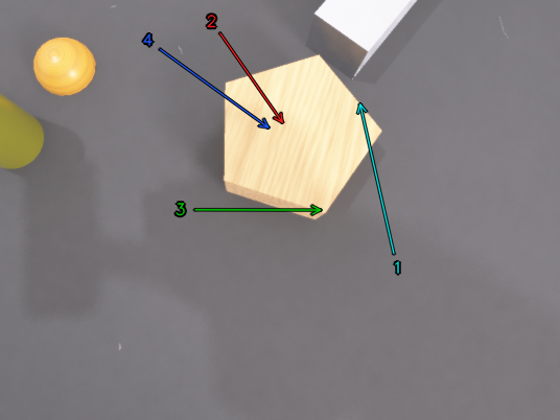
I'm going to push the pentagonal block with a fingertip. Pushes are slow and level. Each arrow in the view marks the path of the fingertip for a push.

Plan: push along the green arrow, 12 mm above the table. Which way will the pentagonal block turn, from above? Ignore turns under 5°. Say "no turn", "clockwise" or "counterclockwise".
counterclockwise
